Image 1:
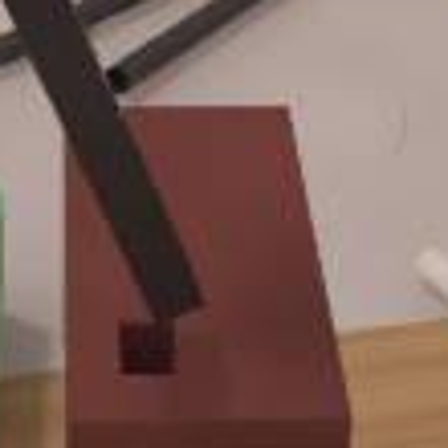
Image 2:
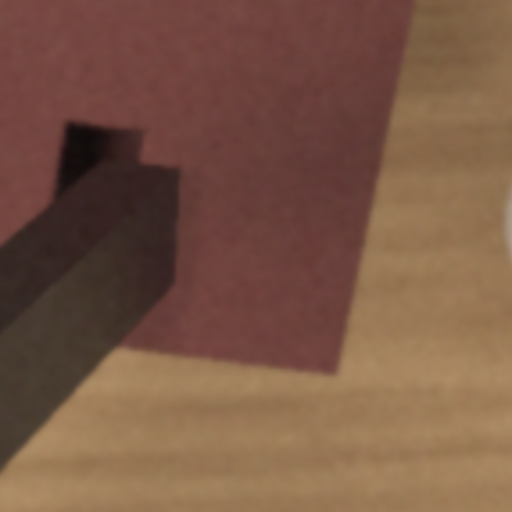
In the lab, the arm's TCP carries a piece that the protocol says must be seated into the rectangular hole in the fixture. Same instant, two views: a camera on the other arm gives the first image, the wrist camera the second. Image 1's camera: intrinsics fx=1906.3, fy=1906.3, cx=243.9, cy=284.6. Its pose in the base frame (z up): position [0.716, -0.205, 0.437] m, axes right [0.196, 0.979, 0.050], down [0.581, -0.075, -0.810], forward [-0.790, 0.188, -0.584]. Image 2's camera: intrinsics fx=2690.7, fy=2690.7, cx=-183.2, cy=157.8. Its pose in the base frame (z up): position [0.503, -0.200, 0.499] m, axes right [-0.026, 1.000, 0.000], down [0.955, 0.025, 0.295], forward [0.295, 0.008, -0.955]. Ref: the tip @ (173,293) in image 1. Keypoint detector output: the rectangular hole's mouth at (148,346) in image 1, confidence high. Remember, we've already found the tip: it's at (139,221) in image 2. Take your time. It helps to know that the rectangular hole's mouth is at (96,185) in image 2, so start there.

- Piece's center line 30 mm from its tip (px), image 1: (62,52)
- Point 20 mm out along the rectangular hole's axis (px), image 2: (126,280)
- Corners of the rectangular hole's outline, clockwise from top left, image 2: (66,122), (145,133), (125,246), (47,236)
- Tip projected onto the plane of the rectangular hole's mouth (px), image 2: (128,191)
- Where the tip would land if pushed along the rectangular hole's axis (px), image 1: (171,346)
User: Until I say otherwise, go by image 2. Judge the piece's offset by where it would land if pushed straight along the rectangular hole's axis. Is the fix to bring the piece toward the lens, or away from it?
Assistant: Toward the lens, 1 mm.
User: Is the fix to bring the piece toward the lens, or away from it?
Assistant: Toward the lens, 1 mm.
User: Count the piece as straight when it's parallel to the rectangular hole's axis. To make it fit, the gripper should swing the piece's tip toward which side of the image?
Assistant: Left
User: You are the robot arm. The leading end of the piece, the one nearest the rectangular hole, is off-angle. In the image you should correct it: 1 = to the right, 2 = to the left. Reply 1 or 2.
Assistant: 2
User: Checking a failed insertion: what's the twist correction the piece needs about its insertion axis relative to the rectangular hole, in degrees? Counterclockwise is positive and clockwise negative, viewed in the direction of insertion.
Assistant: -8°
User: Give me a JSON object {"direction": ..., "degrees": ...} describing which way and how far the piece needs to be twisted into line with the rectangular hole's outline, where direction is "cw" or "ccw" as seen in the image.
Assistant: {"direction": "cw", "degrees": 8}
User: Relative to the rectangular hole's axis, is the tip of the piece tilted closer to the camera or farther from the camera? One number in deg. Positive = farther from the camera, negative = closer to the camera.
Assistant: 11
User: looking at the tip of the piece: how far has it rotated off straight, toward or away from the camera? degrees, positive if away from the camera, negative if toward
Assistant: +11°
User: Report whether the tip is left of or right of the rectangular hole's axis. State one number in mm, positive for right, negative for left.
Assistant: 2
